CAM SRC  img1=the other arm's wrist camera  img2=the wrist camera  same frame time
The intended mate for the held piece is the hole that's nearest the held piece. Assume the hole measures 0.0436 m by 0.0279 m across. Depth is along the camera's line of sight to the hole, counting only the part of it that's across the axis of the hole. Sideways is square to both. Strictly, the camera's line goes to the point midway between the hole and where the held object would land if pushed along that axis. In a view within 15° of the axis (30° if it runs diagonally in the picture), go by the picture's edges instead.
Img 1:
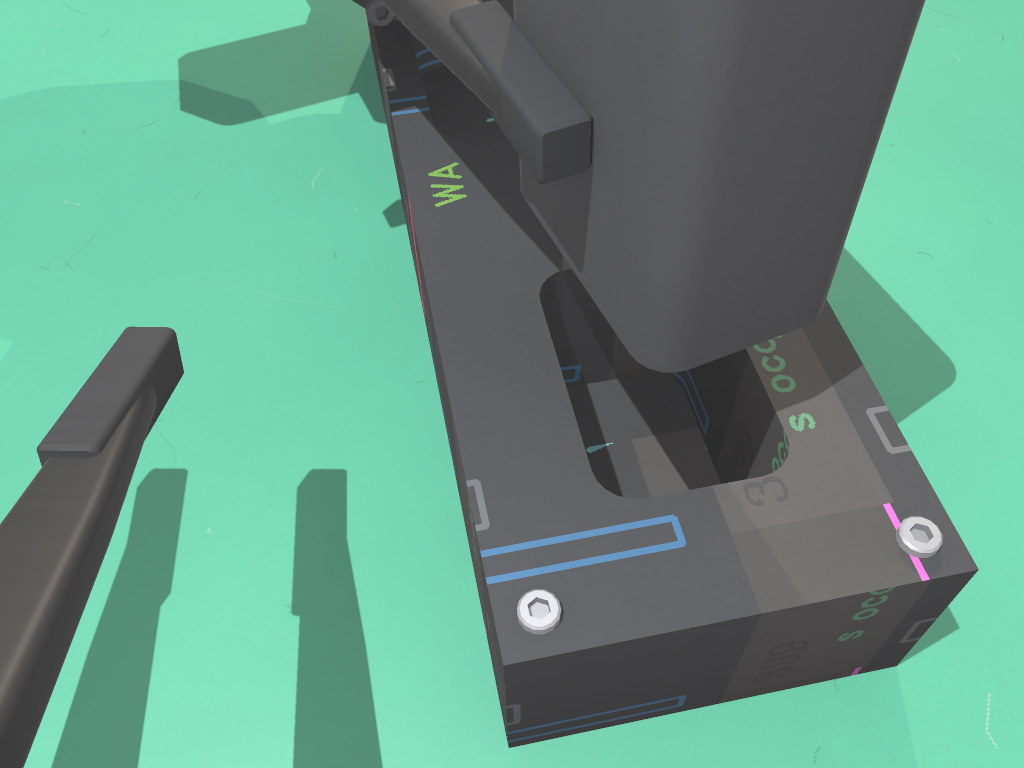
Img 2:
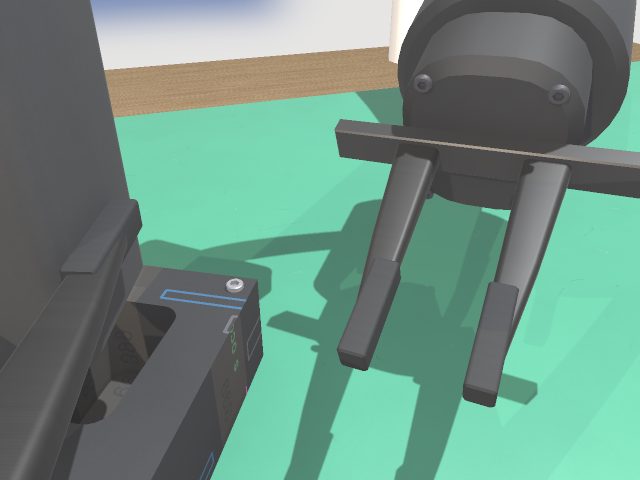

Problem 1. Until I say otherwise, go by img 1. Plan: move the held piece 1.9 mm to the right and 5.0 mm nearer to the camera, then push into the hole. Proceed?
No. Twist the held piece 12 deg clockwise, as seen from its tail end. Then make that move, and push it straight in.
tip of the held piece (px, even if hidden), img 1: (661, 244)
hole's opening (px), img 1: (655, 363)
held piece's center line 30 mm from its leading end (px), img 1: (686, 39)
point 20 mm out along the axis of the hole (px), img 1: (672, 266)
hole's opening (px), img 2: (98, 353)
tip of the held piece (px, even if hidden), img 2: (67, 309)
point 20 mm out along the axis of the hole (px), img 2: (80, 292)
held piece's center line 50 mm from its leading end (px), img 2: (4, 103)
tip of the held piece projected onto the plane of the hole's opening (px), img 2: (86, 367)
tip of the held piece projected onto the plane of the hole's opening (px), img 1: (647, 336)
